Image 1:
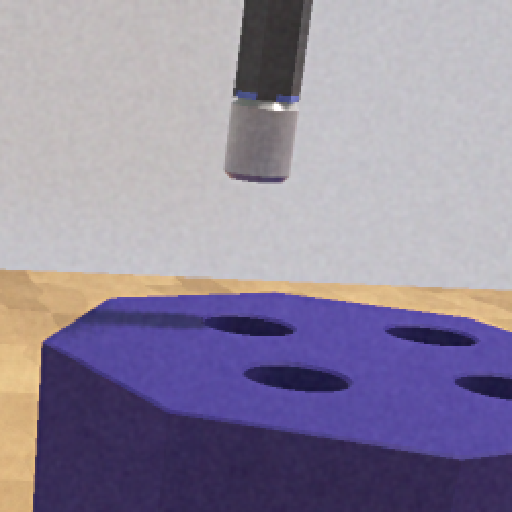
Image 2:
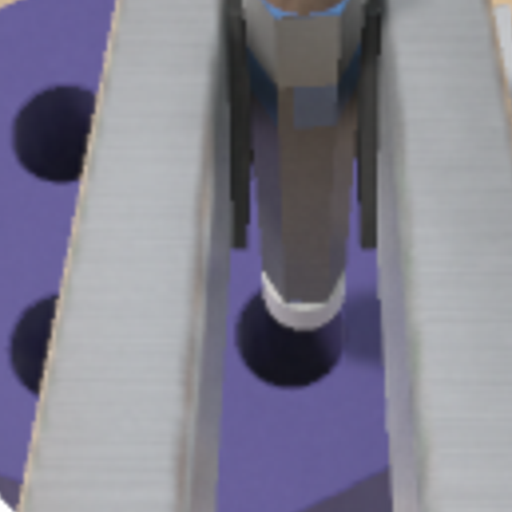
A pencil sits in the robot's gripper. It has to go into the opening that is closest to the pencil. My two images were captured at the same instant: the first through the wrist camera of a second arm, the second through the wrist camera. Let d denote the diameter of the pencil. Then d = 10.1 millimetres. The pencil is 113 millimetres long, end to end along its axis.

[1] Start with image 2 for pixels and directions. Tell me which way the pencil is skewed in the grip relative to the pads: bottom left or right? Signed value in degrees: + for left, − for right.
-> 0

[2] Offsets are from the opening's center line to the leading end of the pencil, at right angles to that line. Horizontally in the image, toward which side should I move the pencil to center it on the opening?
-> The left.

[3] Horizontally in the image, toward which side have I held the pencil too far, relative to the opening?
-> The right.

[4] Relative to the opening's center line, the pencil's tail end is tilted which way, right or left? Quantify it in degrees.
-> 0 deg
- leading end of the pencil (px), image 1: (255, 179)
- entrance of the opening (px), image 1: (248, 324)
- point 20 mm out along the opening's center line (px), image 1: (265, 193)
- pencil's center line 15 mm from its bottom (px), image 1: (269, 72)
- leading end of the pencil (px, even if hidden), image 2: (304, 291)
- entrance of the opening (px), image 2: (291, 333)
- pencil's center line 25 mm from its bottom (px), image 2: (304, 235)
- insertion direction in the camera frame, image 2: [0.00, 0.43, 0.90]
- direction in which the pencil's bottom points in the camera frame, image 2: [0.00, 0.43, 0.90]
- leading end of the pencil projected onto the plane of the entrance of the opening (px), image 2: (304, 332)
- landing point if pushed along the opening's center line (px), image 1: (237, 323)

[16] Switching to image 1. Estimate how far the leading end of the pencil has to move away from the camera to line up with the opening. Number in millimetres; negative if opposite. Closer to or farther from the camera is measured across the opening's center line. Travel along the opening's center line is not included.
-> 0.4
